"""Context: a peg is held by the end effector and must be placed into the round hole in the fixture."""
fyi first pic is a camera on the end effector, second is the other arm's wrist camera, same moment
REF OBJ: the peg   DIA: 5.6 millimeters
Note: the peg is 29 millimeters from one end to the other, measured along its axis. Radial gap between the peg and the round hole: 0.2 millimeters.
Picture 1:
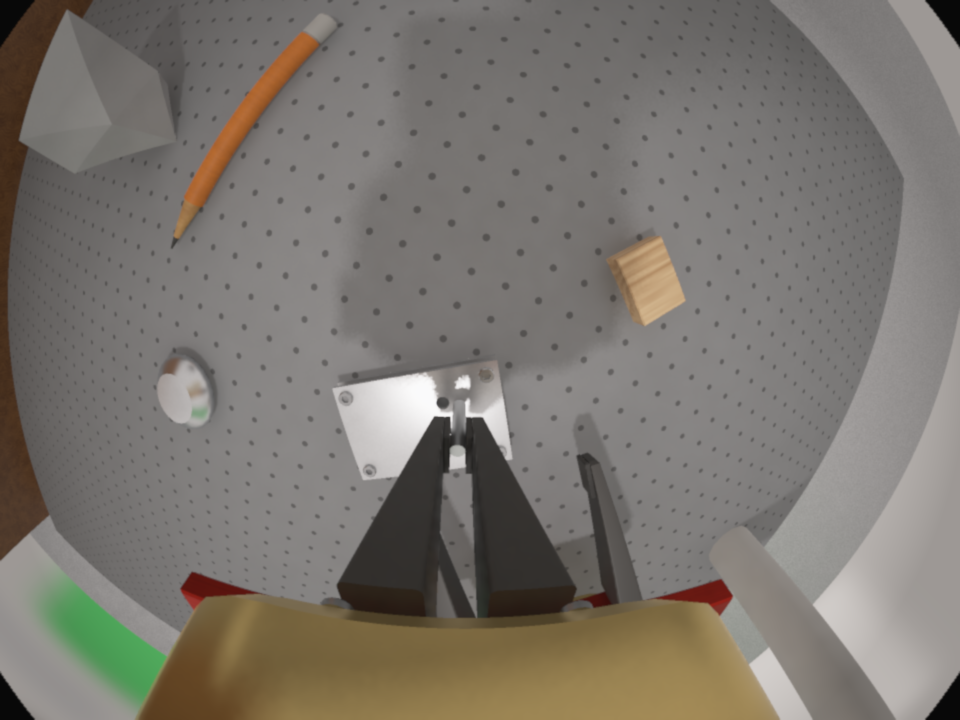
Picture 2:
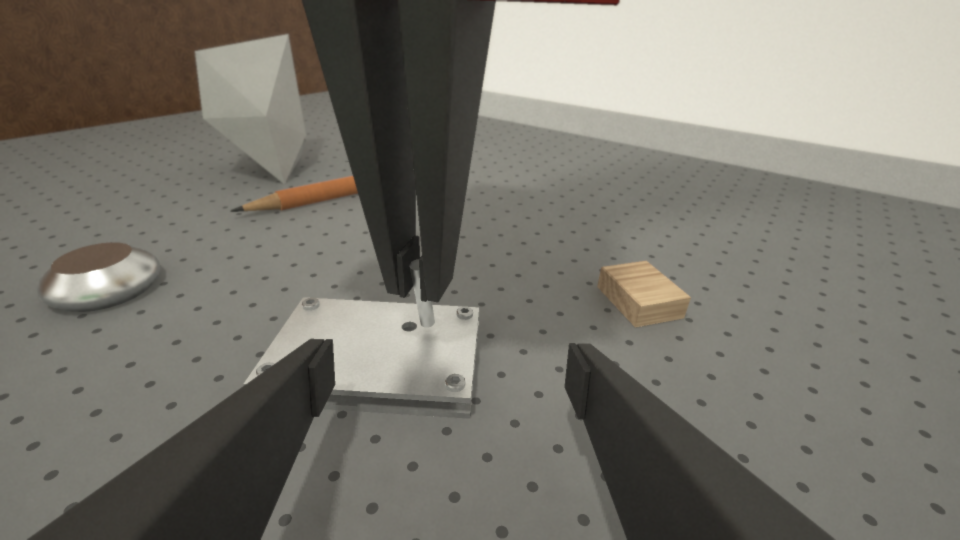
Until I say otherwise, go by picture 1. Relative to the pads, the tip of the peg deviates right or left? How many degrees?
Right, 1°
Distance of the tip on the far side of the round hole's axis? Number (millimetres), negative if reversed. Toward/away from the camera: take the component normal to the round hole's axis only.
-1.1
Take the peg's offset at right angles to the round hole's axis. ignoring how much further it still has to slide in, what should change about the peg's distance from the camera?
make it farther
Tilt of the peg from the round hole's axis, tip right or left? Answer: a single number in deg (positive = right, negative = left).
0
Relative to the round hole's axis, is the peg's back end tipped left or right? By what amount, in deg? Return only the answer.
0°
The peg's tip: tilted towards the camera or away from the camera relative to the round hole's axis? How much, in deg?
Towards, 11°
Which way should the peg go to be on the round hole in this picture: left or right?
left
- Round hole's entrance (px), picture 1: (442, 403)
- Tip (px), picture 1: (459, 405)
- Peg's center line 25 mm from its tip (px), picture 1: (457, 443)
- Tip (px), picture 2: (427, 322)
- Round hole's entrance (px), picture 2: (409, 326)
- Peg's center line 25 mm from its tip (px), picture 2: (419, 273)
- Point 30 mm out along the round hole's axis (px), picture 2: (404, 259)
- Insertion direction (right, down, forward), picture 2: [-0.03, 0.85, 0.52]
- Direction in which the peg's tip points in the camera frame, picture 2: [0.04, 0.74, 0.67]
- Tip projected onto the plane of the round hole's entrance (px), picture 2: (427, 329)
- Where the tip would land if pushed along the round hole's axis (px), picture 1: (459, 402)
